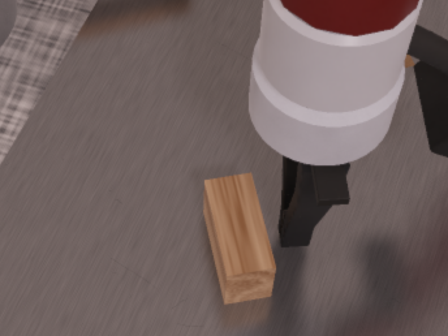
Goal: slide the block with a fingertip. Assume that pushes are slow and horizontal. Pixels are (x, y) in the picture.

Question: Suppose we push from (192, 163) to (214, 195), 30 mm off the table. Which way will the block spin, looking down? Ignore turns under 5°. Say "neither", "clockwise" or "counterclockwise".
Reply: neither
